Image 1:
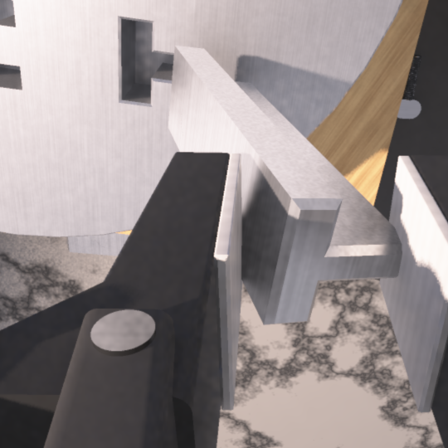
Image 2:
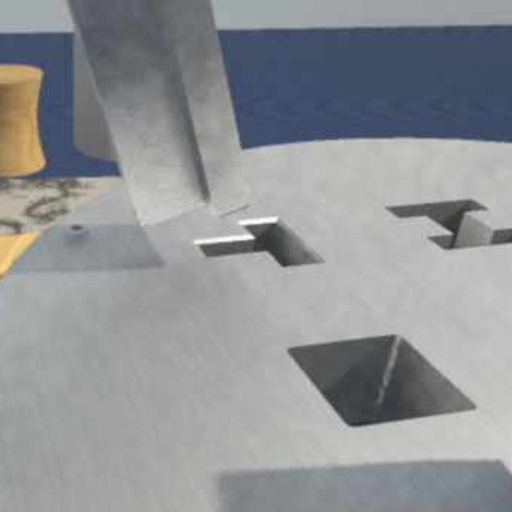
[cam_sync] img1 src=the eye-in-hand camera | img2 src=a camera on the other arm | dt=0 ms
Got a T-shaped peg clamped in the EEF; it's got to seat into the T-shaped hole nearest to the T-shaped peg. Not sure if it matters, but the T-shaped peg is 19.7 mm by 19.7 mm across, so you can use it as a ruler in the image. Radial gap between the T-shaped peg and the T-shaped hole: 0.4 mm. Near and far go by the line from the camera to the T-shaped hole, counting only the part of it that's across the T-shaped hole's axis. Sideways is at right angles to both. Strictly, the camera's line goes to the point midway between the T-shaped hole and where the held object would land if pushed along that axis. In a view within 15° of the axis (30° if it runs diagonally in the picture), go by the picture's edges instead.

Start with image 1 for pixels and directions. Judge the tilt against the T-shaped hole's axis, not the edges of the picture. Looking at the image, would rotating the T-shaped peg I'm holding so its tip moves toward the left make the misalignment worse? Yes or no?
Yes

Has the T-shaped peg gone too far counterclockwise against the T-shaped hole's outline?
No

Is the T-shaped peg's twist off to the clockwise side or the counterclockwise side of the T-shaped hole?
clockwise
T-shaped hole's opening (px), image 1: (160, 66)
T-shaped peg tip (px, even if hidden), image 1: (210, 89)
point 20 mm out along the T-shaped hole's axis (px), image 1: (145, 88)
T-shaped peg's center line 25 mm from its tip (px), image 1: (237, 125)
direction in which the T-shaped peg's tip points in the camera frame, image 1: [-0.32, -0.53, 0.78]
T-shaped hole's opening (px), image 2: (250, 243)
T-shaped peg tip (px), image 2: (186, 206)
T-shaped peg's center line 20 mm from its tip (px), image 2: (160, 109)
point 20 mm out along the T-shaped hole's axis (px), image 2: (264, 145)
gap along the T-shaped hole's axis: 8.5 mm
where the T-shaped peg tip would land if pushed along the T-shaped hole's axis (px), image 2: (182, 246)
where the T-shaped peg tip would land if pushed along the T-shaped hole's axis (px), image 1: (213, 80)

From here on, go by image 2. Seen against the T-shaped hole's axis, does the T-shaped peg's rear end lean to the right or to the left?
left

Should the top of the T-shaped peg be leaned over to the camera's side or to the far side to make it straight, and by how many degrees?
To the far side, 8 degrees.

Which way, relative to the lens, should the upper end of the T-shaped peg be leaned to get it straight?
Away from the lens
